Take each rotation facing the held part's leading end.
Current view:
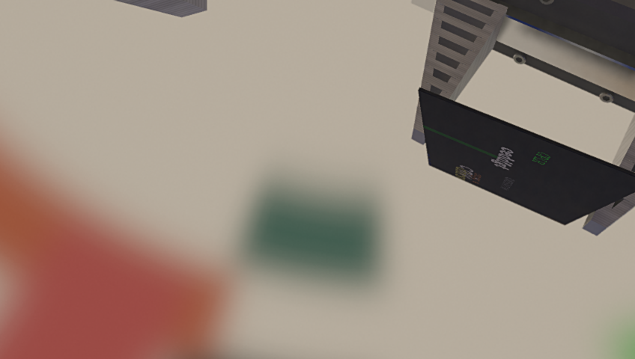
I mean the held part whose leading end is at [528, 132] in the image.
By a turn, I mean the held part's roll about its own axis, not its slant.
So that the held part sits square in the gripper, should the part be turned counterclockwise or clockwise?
Clockwise
